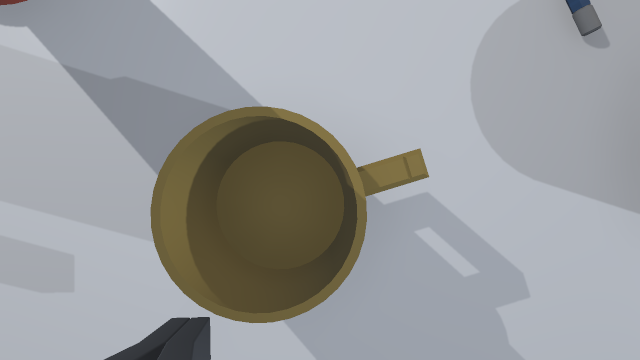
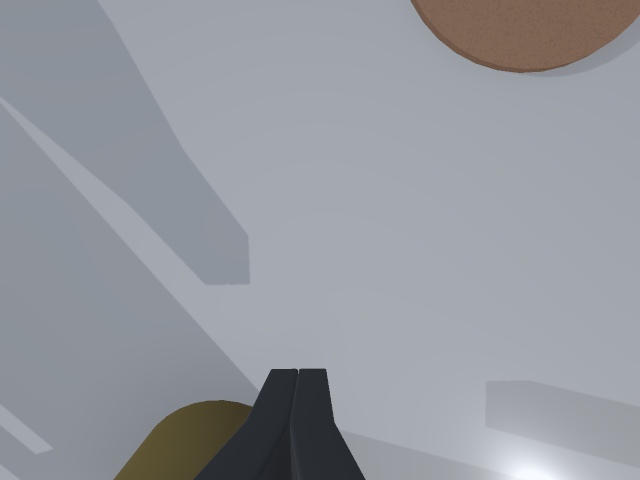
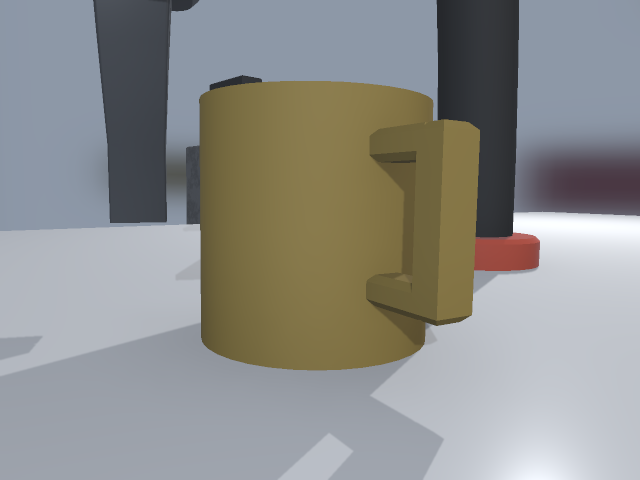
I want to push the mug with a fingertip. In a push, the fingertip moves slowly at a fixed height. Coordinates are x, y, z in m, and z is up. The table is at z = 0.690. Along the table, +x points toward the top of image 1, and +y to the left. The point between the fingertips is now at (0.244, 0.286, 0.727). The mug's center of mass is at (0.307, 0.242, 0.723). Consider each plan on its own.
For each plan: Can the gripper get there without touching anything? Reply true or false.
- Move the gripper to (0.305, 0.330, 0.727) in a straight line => true
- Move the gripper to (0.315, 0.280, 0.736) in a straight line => false
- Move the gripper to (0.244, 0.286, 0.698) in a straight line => true
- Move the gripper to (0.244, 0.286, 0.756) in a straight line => true
